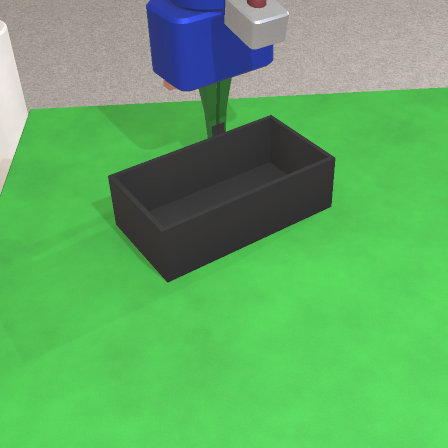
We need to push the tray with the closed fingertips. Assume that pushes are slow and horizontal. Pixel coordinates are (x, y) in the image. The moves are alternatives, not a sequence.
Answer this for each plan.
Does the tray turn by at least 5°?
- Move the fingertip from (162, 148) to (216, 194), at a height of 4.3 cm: Yes
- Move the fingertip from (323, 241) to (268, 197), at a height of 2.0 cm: Yes
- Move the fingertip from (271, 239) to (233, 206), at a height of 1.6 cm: No
